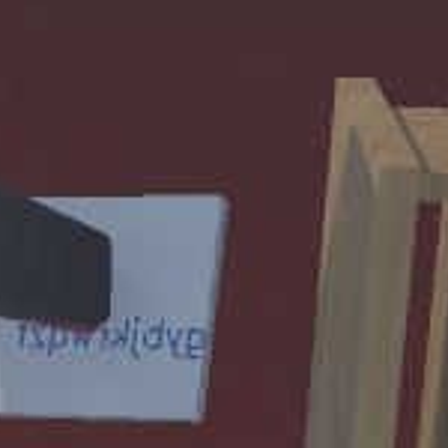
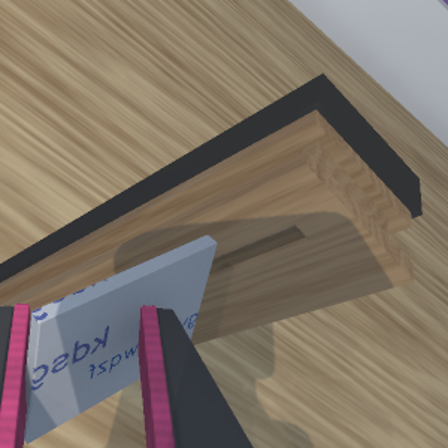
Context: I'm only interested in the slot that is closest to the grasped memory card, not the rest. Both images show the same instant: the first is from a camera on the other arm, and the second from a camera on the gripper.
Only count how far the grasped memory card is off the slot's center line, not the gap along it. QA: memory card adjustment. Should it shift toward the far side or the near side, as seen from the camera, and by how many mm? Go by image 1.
Near side, 5.0 mm

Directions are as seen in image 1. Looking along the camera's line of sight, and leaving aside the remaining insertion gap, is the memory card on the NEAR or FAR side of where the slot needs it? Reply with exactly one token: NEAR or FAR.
FAR

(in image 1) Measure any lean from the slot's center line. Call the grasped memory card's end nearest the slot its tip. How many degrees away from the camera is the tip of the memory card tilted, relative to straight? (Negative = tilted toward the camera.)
-32°

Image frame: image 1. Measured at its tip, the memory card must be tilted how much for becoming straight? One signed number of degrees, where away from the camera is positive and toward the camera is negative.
+32°

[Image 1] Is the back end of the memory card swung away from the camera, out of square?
Yes
